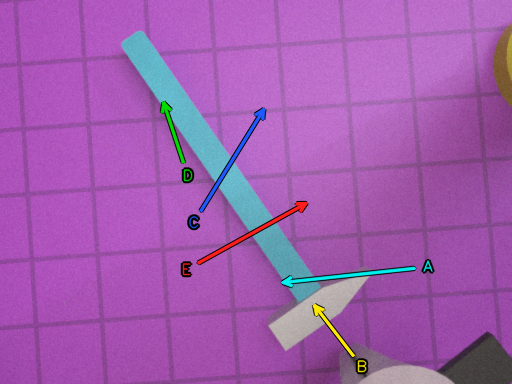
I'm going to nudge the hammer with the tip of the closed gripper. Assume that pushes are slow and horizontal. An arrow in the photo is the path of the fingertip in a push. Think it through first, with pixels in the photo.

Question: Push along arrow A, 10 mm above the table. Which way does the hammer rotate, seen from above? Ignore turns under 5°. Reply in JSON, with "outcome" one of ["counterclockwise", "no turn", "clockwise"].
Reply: Center of mass: (299, 285)
Path: (414, 268) to (283, 282)
Looking along the push, its line passes 3 mm right of the center of mass.
The fingertip meets that side 45° from head-on, so it slides along it, and the force ends up right of the center of mass.
That turns it counterclockwise.
Answer: {"outcome": "counterclockwise"}
